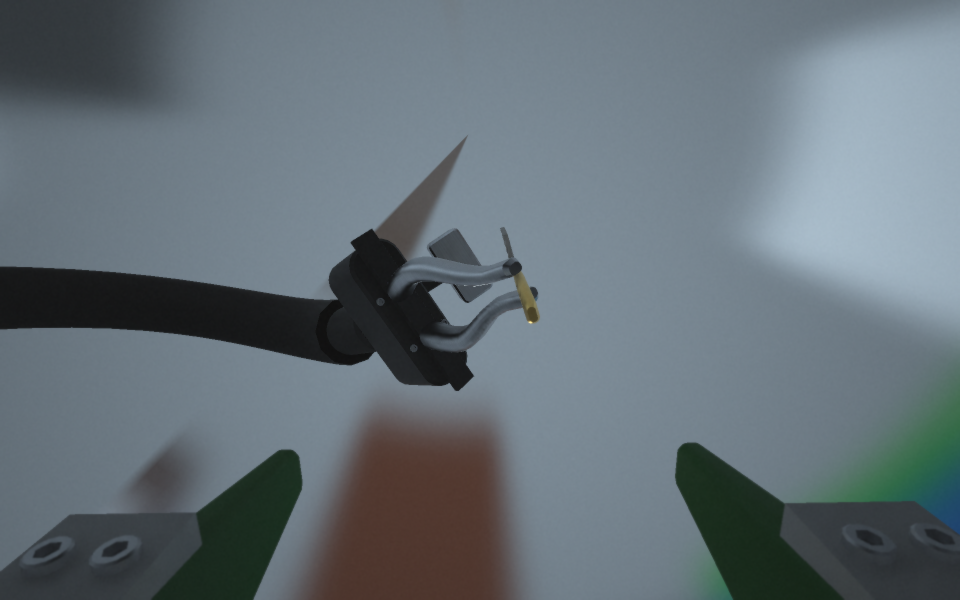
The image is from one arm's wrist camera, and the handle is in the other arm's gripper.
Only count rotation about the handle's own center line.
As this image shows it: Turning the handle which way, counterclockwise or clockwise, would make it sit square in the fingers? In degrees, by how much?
16° counterclockwise
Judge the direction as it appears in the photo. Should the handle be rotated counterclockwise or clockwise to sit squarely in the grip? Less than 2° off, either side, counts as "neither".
Counterclockwise
